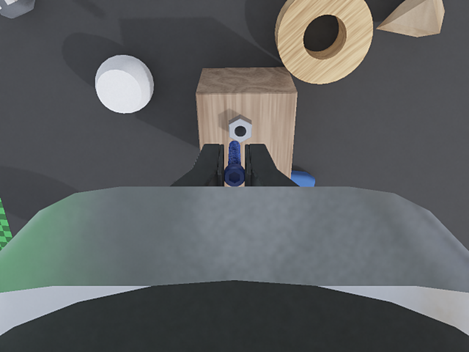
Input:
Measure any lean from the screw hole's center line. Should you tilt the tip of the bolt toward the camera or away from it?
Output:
toward
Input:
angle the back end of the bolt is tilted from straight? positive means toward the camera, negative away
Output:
+8°
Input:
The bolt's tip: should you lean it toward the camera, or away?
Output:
toward
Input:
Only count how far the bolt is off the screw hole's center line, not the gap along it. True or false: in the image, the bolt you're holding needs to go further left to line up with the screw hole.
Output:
False
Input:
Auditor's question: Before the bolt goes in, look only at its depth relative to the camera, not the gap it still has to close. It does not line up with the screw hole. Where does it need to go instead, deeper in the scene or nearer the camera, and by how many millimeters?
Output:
Deeper in the scene, 2.4 mm
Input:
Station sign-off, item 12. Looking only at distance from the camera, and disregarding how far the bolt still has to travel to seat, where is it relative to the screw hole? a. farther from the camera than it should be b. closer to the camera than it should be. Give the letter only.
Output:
b
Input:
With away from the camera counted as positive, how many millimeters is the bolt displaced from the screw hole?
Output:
-2.4 mm
